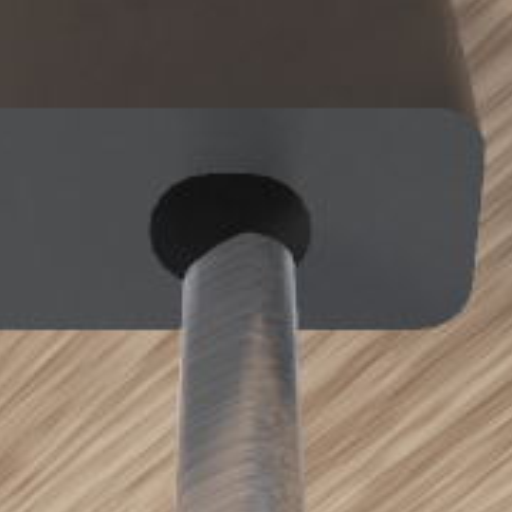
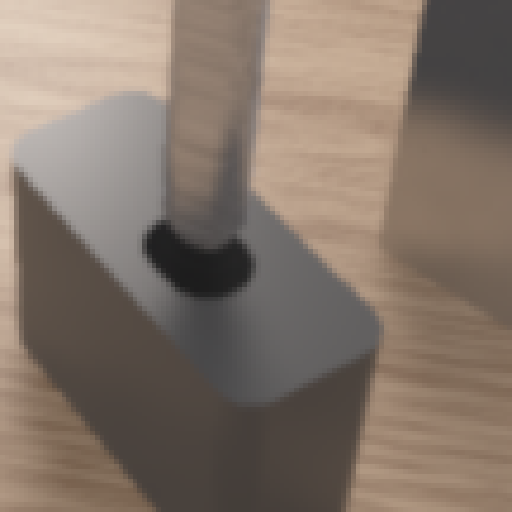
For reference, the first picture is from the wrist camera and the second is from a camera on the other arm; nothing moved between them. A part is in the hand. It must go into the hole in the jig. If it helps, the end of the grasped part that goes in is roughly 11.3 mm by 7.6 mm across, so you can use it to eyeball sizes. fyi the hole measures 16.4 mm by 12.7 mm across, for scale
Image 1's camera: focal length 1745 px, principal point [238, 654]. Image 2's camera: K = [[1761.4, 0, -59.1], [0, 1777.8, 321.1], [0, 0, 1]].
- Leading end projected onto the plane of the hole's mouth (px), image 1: [238, 233]
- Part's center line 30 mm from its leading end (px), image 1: [238, 432]
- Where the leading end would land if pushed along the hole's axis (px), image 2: [200, 259]
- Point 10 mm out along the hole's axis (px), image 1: [230, 282]
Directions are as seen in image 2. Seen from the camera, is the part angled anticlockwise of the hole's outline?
Yes
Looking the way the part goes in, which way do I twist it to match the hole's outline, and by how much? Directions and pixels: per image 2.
Clockwise, 30°
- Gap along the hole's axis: 4.9 mm
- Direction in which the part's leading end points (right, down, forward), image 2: [0.06, 0.66, 0.75]
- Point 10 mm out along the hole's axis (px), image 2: [202, 200]
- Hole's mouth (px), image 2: [198, 254]
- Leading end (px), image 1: [238, 258]
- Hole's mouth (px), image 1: [230, 231]
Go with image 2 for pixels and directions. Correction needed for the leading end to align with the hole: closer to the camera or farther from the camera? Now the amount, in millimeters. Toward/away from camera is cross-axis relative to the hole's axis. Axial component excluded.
Farther, 0.8 mm
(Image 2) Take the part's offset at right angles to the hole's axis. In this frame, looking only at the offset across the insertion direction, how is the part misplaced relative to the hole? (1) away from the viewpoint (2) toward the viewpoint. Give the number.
2
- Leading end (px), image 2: [202, 233]
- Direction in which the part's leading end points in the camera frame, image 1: [0.00, -0.67, 0.74]
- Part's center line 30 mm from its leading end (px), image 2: [217, 52]
